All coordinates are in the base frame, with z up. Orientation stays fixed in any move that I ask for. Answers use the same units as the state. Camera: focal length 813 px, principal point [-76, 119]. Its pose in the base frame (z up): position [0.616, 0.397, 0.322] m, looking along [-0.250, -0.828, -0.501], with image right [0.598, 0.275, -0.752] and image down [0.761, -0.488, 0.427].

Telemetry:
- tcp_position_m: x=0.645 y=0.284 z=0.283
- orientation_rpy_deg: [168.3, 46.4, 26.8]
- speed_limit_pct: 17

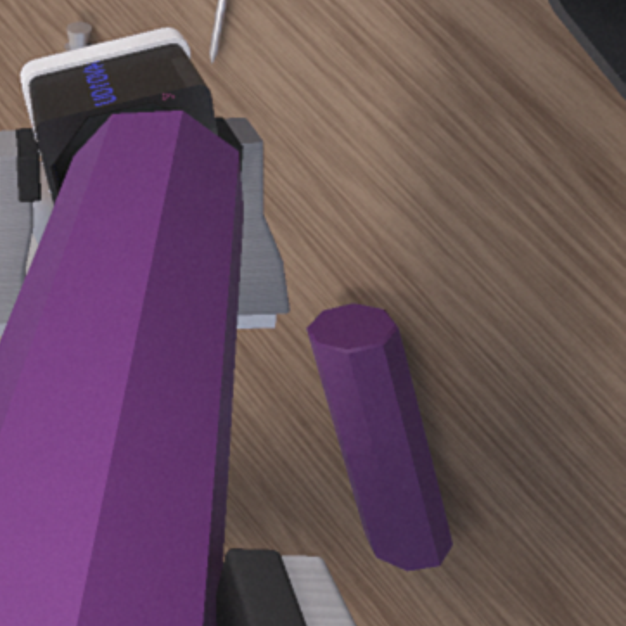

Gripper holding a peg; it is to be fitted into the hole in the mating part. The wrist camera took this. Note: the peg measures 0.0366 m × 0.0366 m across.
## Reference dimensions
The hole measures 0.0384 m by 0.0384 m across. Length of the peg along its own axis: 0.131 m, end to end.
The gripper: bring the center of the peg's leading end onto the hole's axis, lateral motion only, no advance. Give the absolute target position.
x=0.649 y=0.277 z=0.285
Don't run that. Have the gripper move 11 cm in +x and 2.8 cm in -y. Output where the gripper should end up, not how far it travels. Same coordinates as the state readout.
x=0.755 y=0.256 z=0.283
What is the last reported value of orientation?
[168.3, 46.4, 26.8]
